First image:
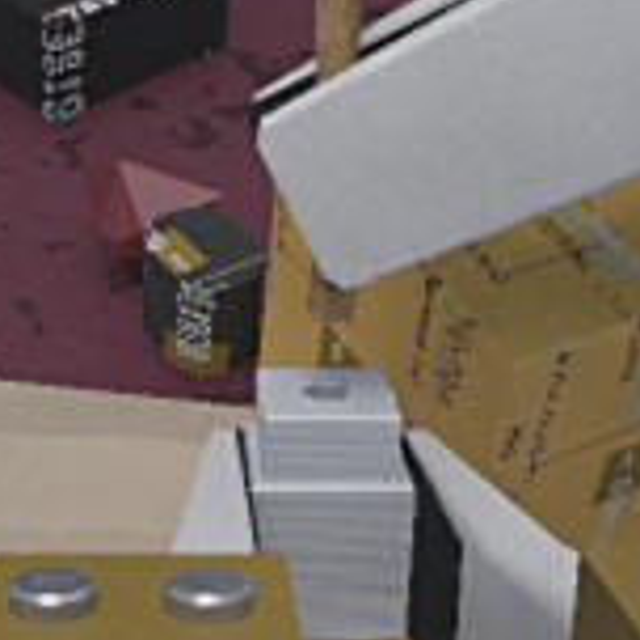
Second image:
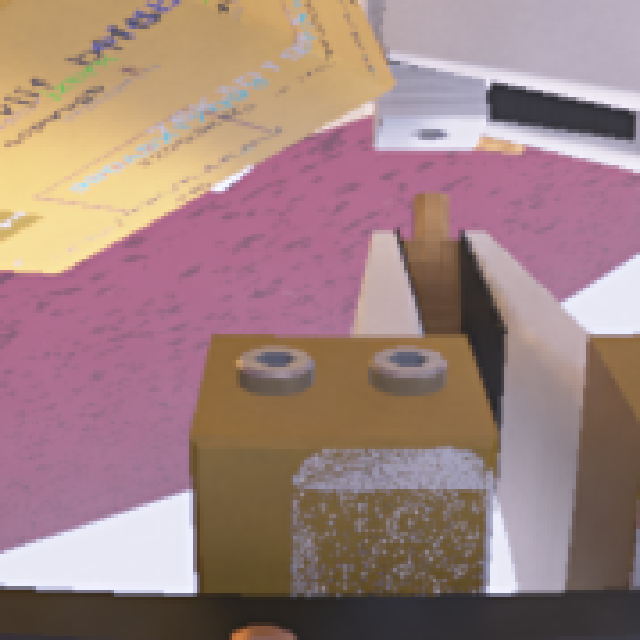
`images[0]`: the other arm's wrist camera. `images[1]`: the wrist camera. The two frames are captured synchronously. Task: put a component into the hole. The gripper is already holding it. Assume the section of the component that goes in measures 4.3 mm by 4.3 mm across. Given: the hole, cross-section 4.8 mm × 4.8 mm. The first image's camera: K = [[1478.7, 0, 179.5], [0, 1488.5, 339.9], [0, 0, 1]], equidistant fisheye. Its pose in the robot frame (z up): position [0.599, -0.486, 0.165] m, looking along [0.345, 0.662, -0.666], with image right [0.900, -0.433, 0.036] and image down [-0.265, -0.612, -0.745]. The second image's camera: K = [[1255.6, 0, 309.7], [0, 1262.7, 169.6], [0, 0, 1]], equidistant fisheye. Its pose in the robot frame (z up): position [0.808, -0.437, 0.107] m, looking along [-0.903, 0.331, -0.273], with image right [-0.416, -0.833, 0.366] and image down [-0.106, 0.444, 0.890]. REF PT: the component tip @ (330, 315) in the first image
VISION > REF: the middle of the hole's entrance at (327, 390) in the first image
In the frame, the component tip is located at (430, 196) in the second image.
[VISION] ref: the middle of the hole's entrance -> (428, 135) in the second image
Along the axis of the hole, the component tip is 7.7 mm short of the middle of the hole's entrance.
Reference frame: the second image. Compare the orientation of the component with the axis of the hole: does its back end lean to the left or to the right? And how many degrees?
0°
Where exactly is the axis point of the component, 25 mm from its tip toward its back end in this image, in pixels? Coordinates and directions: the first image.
(337, 56)
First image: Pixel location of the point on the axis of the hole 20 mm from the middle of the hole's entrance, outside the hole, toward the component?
(334, 191)
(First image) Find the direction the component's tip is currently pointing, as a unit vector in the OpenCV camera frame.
[0.00, 0.94, 0.34]
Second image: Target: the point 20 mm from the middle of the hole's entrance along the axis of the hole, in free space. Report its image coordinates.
(431, 294)
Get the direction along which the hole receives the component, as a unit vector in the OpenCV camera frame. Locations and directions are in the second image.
[0.01, -0.97, 0.26]
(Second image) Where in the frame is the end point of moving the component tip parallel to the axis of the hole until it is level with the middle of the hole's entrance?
(429, 135)
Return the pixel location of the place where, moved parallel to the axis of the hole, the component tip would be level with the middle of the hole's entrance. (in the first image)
(327, 390)
